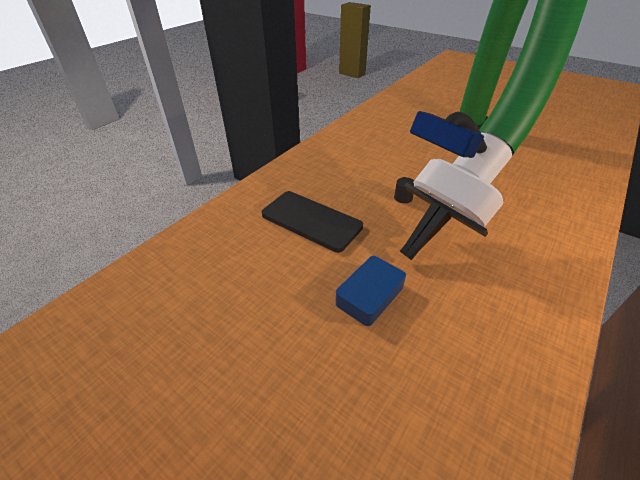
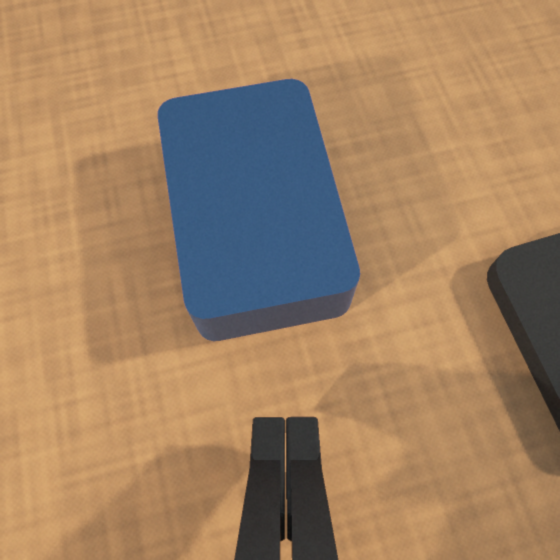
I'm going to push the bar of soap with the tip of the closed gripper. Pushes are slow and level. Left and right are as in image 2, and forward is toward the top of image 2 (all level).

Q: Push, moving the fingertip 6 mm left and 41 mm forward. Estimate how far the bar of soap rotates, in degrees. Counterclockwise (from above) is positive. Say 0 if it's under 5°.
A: 0

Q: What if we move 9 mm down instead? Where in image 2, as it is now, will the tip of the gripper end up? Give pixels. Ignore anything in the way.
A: [285, 432]
